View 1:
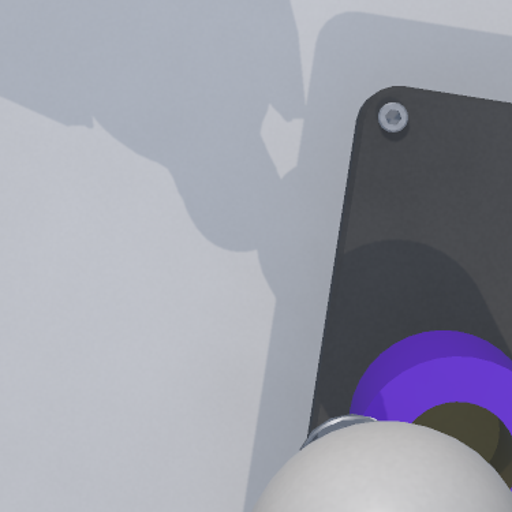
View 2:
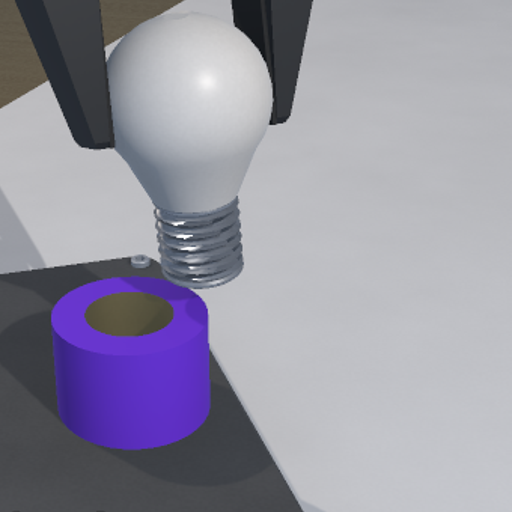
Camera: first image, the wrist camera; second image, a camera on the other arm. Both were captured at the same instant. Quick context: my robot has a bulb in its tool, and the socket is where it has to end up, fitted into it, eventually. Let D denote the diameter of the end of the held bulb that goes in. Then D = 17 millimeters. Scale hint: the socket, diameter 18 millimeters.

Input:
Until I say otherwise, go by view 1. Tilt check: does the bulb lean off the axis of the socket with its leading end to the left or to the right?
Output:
left
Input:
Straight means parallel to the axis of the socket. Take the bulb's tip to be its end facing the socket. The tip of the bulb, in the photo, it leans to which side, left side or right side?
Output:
left
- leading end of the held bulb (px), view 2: (202, 269)
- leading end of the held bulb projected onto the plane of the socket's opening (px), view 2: (203, 299)
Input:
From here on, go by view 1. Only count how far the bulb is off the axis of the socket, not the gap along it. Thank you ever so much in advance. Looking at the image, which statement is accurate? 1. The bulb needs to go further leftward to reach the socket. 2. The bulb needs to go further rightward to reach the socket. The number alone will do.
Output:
2
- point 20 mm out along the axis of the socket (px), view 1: (475, 509)
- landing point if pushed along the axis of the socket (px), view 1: (350, 457)
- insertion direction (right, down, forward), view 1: [-0.05, 0.01, 1.00]
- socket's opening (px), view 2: (129, 313)
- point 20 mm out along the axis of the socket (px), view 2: (124, 222)
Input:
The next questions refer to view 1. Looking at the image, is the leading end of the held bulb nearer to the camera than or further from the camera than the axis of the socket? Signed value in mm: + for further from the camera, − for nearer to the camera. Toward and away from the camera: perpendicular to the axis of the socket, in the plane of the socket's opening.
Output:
-4.6
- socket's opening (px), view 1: (457, 462)
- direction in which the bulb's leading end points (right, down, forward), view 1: [-0.13, 0.01, 0.99]
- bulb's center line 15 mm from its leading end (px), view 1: (364, 508)
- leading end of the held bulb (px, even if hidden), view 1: (351, 471)
